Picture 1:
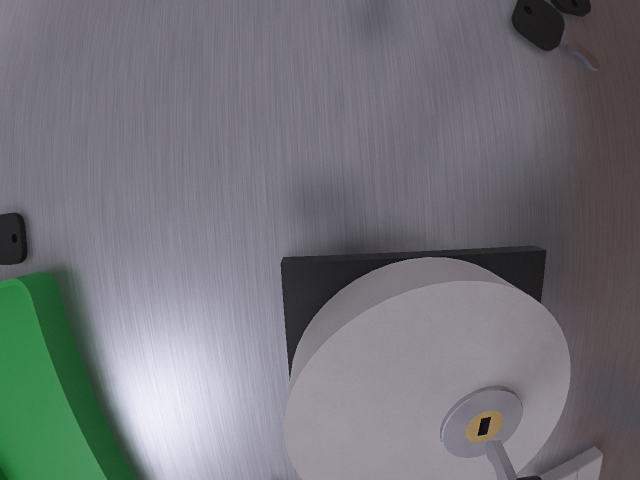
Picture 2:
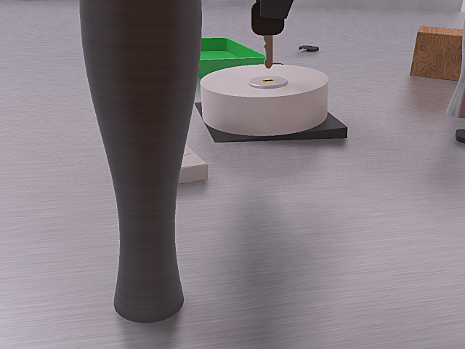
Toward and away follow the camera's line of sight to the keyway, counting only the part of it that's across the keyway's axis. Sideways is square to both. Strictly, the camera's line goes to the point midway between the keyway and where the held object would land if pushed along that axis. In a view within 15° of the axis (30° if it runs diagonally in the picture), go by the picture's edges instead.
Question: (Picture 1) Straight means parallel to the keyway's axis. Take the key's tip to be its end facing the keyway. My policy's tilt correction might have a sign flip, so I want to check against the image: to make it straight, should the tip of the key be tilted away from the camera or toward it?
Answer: The tip should be tilted toward the camera.
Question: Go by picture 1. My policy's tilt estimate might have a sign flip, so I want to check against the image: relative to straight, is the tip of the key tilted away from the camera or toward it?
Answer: The tip is tilted away from the camera.
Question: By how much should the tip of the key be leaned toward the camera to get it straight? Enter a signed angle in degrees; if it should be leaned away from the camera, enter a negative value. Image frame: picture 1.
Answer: 6°
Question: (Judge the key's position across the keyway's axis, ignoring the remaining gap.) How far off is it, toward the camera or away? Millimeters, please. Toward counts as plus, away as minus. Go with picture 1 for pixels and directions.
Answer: +1 mm
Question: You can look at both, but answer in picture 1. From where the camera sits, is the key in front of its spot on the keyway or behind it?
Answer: in front
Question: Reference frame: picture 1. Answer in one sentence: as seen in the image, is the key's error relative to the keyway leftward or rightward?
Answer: Its error is leftward.
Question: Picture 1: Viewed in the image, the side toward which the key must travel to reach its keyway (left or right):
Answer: Right
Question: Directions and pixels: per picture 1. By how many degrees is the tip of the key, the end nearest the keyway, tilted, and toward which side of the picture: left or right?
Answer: 5° to the right
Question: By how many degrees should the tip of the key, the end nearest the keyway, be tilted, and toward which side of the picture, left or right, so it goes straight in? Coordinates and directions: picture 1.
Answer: 5° to the left
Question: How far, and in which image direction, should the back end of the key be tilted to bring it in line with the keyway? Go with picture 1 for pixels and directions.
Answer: 5° to the right
